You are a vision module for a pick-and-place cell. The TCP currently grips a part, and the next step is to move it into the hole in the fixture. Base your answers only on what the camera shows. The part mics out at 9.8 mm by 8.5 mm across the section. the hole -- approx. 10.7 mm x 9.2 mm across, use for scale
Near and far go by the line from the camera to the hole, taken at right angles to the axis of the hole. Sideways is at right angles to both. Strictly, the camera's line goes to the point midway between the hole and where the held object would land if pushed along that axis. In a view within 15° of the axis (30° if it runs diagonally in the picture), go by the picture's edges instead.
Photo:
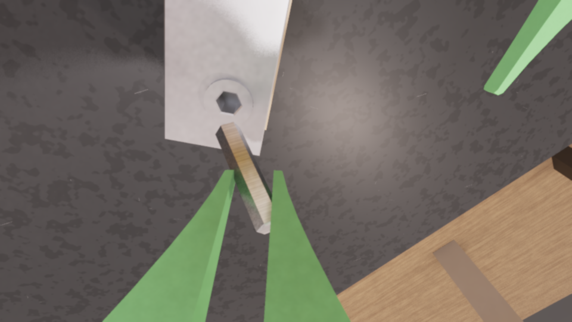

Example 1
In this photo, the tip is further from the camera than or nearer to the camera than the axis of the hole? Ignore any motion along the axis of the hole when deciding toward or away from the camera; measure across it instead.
Further

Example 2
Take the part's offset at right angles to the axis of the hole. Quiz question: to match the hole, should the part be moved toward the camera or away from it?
Toward it

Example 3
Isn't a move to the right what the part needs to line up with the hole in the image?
No

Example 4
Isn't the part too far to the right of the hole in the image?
Yes

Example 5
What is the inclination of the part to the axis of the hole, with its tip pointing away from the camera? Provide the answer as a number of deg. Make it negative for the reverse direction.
-13

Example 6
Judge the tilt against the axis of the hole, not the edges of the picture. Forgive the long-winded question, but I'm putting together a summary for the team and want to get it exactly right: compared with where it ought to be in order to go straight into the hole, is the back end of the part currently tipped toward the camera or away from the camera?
Away

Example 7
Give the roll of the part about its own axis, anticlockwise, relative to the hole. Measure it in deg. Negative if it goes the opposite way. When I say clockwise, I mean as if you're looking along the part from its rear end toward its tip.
11

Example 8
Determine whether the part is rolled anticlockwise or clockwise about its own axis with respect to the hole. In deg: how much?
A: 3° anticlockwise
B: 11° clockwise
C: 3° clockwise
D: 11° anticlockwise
D

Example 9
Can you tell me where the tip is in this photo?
[227, 129]

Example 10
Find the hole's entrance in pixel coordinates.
[228, 103]

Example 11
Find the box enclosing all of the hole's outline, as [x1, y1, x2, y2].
[216, 92, 240, 114]

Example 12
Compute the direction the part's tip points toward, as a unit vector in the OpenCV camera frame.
[-0.42, -0.78, 0.47]

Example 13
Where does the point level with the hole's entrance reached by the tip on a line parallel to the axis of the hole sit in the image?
[233, 111]
